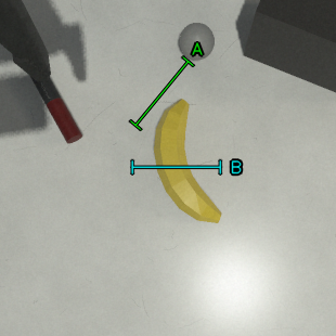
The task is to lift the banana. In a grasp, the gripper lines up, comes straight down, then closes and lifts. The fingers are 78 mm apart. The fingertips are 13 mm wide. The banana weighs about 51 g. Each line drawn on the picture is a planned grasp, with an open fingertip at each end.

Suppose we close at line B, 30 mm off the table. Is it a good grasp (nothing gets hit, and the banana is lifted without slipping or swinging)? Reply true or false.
false
